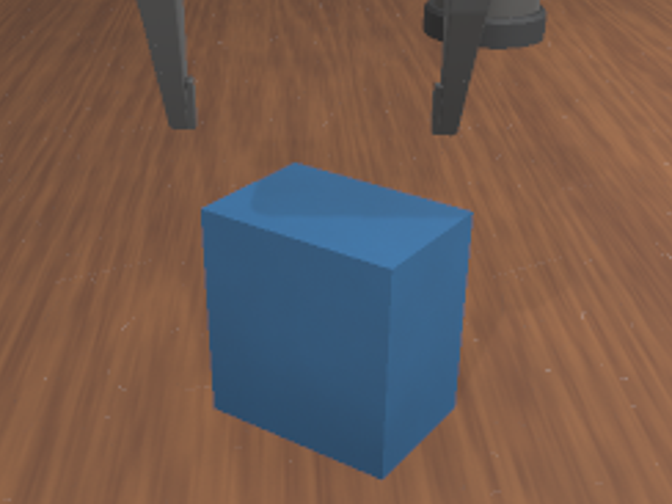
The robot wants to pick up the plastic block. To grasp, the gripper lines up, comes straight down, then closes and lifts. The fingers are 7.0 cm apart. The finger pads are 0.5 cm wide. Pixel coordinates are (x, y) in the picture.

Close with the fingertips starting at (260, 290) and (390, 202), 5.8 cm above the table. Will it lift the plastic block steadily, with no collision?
Yes.
